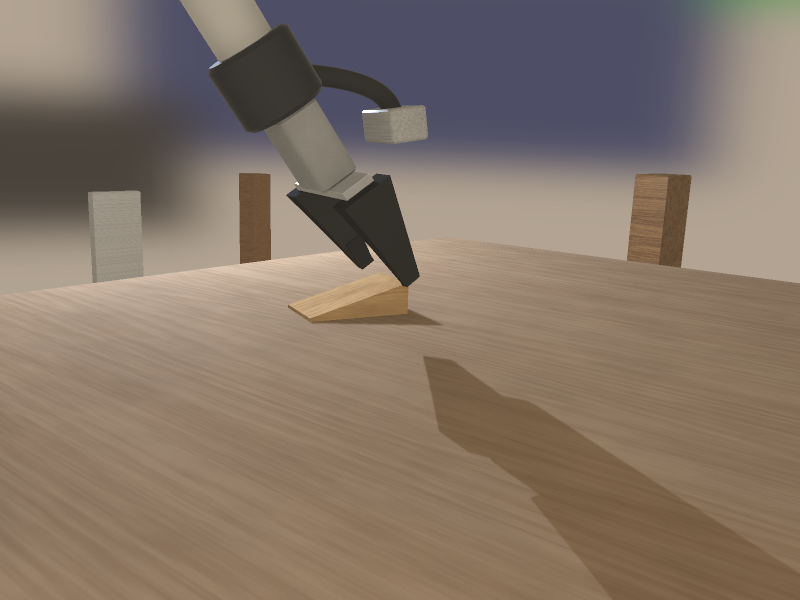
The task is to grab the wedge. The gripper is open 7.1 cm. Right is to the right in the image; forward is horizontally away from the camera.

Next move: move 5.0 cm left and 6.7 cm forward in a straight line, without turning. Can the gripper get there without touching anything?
Yes.
